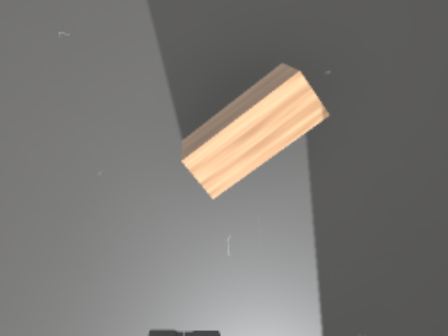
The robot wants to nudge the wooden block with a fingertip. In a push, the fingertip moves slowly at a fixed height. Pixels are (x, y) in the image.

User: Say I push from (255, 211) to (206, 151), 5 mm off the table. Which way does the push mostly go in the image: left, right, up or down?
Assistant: up

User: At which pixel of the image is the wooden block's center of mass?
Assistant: (248, 129)

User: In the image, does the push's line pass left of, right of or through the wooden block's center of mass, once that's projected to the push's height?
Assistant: Left of it

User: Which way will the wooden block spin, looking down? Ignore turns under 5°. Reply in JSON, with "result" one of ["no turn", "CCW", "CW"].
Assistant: {"result": "CW"}
